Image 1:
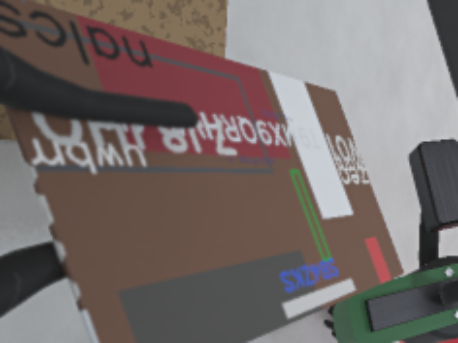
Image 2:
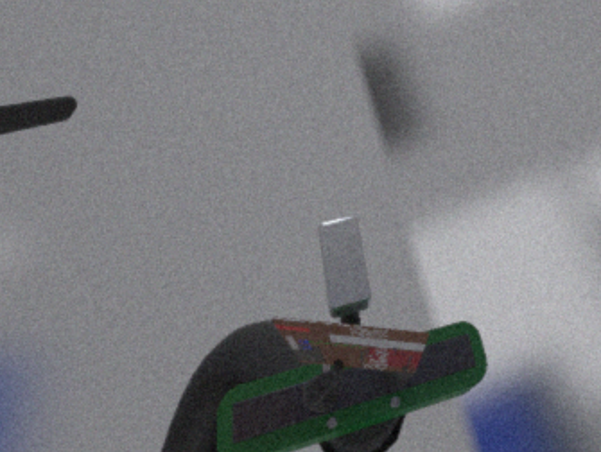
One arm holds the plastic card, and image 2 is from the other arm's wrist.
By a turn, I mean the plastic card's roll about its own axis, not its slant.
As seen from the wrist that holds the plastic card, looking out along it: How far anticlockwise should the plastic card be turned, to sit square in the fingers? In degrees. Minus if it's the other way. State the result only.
-19.8

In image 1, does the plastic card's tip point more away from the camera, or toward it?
away

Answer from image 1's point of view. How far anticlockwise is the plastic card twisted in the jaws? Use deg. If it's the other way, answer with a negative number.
19.8

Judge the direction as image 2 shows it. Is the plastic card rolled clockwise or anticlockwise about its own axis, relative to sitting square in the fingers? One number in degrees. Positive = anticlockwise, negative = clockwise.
-19.8
